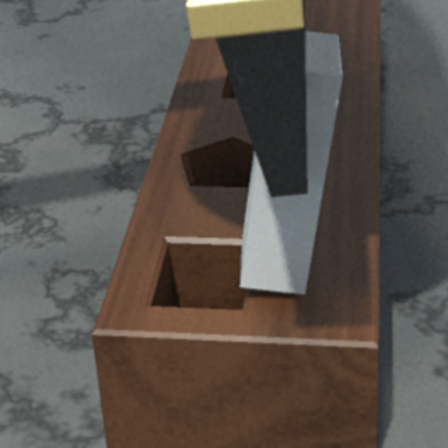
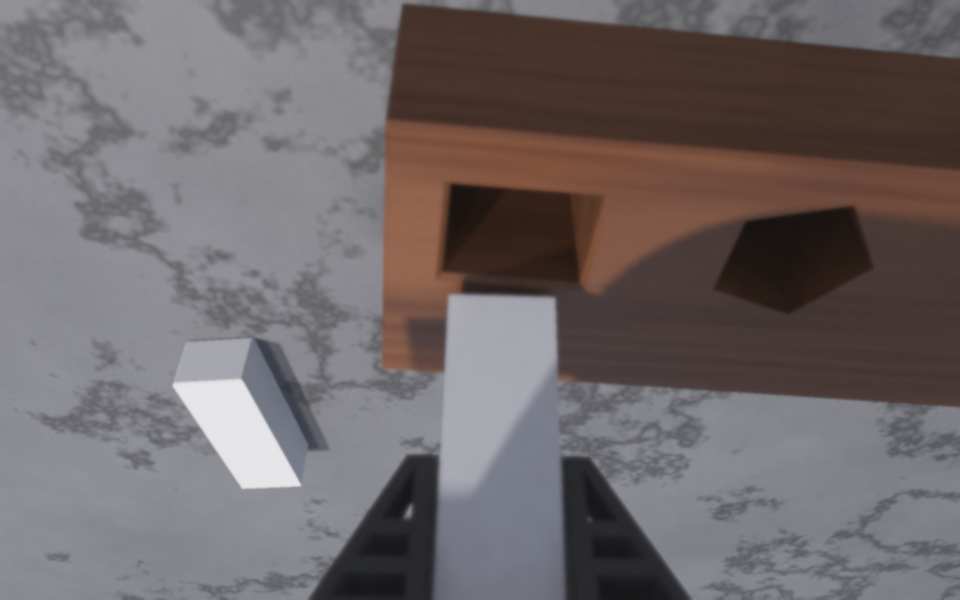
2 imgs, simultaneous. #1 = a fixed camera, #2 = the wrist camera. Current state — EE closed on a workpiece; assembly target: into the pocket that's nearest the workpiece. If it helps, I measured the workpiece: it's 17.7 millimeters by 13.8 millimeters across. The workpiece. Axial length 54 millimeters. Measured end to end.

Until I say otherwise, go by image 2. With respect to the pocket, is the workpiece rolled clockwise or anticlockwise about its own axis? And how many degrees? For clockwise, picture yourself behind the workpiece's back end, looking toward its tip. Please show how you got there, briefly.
Across its tip, its midline runs from (452,314) to (548,317)
Matched to the pocket, that would run from (452,312) to (547,318)
So it's rolled about 5° anticlockwise
Final answer: 5° anticlockwise

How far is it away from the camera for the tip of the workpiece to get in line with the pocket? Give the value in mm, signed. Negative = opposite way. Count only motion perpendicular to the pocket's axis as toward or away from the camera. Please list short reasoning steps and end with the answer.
Image 2: tip at (500,315), pocket at (519,240)
Image 1: tip at (272,266), pocket at (203,271)
Let g be the gap along the axis, d the offset away from image 2's camera, and s the offset to the right in image 2
s ≈ -3.5 mm
In image 2 it looks 13.0 mm out along the axis: 0.7 g + 0.71 d + 0.01 s = 13.0
In image 1 it looks 15.2 mm across the axis (right is positive): 1.0 d + 0.03 s = 15.2
Solving: g = 3.1 mm, d = 15.3 mm
Final answer: -15.3

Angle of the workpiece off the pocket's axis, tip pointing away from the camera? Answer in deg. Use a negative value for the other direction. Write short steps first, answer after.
Tip at (500,315)
30 mm back along its center line: (498,481)
If it were straight, that would be at (501,468)
The difference has a component of 14.5 px further from the camera
At about 3.25 px/mm, that's 14.5 / 3.25 = 4.5 mm
Its back end leans asin(4.5 / 30) = 9° that way, so its tip points nearer to the camera
Final answer: -9

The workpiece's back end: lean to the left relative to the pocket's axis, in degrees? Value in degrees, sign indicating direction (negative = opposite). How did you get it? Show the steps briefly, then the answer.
Tip at (500,315)
30 mm back along its center line: (498,481)
If it were straight, that would be at (501,468)
The difference has a component of 3.9 px to the left
At about 6.57 px/mm, that's 3.9 / 6.57 = 0.6 mm
Its back end leans asin(0.6 / 30) = 1° that way, so its tip points to the right
Final answer: 1

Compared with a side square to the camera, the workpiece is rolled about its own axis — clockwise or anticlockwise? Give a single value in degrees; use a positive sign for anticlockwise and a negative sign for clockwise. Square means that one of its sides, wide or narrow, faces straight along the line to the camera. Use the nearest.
-2

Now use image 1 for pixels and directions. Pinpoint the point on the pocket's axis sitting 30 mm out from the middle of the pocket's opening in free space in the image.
(195,156)

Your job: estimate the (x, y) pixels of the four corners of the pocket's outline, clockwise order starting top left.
(167,239), (253,241), (242,307), (149,303)

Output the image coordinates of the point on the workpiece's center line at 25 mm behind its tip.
(287,171)

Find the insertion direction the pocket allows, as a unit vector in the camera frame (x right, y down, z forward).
[0.06, 0.87, 0.48]

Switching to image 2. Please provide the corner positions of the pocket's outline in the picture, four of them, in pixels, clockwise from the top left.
(450,186), (605,199), (580,286), (441,276)

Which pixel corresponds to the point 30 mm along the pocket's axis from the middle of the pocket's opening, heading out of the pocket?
(524,393)

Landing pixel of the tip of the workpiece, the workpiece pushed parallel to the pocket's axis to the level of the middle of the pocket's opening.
(500,302)

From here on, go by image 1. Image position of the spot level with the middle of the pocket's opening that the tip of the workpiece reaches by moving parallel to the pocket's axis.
(272,277)
